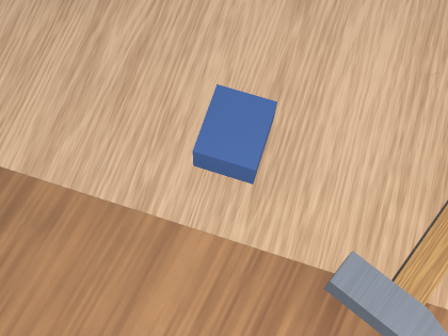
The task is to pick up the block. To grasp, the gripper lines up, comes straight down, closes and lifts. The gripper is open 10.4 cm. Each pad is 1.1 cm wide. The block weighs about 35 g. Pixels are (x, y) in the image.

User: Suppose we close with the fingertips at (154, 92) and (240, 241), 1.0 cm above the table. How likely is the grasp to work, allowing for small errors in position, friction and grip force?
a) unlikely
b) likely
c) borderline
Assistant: a
